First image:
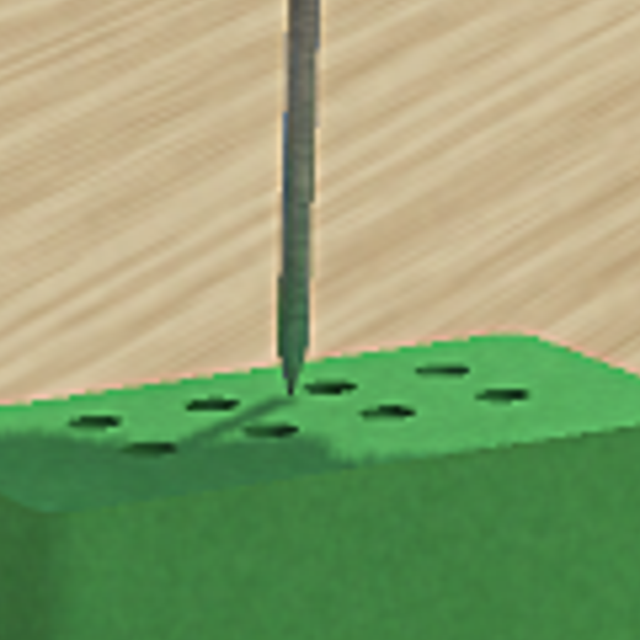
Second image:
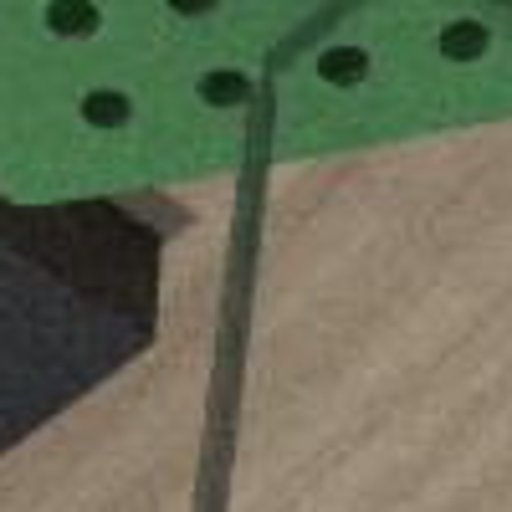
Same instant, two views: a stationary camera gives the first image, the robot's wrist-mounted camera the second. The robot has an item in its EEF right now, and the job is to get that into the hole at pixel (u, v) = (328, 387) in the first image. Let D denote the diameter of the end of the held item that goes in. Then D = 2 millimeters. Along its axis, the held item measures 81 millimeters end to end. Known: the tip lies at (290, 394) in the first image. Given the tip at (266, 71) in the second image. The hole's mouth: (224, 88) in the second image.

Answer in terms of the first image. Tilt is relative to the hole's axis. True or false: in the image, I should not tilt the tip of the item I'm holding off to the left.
True

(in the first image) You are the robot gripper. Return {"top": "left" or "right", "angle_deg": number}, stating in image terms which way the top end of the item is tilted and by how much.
{"top": "right", "angle_deg": 4}

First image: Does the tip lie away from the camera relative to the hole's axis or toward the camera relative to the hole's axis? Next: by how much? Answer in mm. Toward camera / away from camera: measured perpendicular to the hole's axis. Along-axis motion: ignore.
Toward, 2 mm

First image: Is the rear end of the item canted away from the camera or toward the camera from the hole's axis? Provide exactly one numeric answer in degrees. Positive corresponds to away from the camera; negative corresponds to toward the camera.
1

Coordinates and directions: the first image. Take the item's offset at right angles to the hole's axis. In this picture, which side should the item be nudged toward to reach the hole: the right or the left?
It should be nudged toward the right.

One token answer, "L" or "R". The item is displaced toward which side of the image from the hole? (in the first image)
L

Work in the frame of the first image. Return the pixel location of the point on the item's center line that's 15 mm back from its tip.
(298, 160)

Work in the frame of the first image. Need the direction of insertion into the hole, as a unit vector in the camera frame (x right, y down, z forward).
[0.04, 0.95, 0.30]

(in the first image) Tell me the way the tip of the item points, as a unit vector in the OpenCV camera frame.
[-0.03, 0.96, 0.29]

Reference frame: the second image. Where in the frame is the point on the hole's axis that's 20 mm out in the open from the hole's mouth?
(216, 293)

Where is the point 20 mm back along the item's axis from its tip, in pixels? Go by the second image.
(240, 274)

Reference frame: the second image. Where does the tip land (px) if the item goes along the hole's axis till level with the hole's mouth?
(266, 69)

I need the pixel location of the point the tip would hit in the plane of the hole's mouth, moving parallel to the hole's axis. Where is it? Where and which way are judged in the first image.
(290, 397)
